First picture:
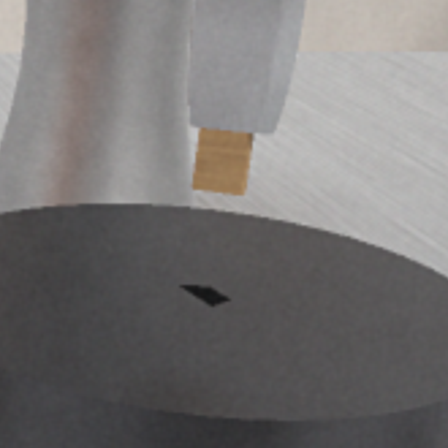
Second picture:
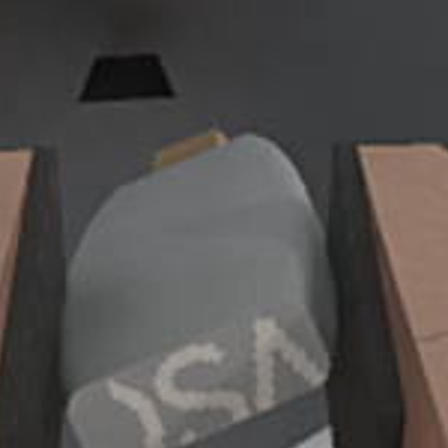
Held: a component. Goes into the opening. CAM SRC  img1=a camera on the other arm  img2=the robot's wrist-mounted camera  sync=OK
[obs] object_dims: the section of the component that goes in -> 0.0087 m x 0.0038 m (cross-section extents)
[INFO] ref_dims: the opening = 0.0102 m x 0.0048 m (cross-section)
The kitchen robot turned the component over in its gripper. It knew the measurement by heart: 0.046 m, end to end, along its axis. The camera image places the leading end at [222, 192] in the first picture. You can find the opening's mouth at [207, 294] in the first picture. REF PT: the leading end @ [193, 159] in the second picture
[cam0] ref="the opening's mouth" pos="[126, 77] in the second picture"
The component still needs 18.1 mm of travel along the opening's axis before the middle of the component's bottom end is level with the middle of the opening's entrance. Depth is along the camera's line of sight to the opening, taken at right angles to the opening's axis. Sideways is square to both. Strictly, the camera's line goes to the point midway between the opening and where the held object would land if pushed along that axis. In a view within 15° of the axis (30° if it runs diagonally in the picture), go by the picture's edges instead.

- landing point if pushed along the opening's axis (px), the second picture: [159, 96]

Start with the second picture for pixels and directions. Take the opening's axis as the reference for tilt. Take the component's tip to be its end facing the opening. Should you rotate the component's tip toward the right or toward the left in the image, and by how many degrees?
Toward the left, 7°

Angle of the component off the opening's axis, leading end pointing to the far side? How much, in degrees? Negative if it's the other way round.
11

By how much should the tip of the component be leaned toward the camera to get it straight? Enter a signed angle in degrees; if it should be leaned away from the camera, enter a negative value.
11°

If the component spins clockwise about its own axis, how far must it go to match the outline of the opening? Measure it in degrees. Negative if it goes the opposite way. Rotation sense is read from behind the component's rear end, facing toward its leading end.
22

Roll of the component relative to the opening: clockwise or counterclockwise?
counterclockwise
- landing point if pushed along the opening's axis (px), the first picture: [206, 302]
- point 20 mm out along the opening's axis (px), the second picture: [160, 146]
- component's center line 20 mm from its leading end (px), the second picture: [195, 227]

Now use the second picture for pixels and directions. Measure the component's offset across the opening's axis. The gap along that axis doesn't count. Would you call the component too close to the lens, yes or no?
No
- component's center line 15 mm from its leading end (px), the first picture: [236, 93]
